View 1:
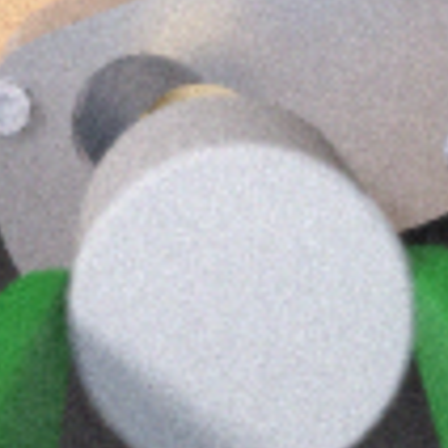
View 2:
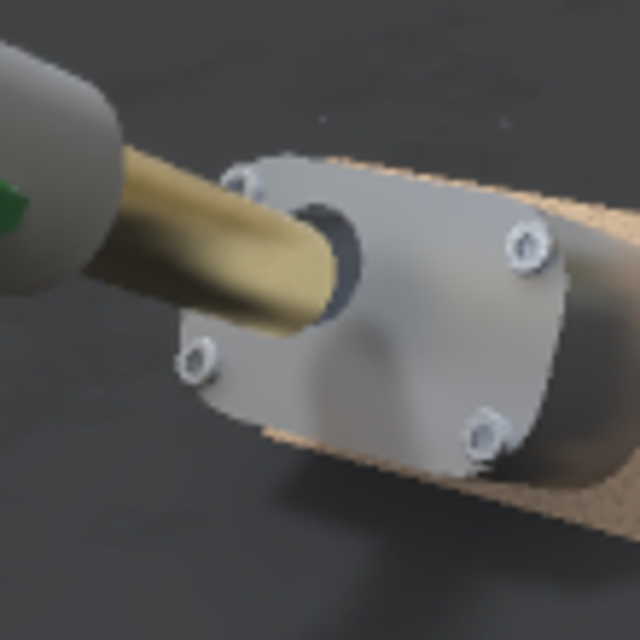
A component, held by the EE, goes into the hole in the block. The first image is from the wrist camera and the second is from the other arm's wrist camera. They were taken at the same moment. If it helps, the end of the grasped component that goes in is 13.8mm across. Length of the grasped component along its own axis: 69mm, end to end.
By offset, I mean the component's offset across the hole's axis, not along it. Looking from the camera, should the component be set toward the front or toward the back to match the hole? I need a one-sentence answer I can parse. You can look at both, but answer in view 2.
It should be set toward the back.

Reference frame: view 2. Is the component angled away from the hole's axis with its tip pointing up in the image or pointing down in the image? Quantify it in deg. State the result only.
4° down

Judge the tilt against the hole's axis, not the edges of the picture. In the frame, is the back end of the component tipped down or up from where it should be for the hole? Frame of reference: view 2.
up

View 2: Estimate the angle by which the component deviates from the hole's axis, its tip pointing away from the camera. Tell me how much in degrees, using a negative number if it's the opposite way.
+4

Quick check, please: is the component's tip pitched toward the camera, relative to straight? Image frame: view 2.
No
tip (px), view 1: (201, 152)
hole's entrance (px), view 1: (145, 126)
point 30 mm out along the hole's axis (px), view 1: (137, 201)
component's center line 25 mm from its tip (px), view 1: (212, 197)
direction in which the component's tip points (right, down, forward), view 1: [0.00, -0.07, 1.00]
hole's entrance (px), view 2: (310, 267)
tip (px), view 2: (284, 279)
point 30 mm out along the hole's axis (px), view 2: (137, 221)
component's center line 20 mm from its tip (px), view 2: (177, 238)
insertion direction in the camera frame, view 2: [0.51, 0.11, 0.86]
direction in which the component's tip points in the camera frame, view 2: [0.44, 0.16, 0.89]
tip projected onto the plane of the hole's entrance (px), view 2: (340, 293)
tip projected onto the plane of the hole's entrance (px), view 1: (201, 128)
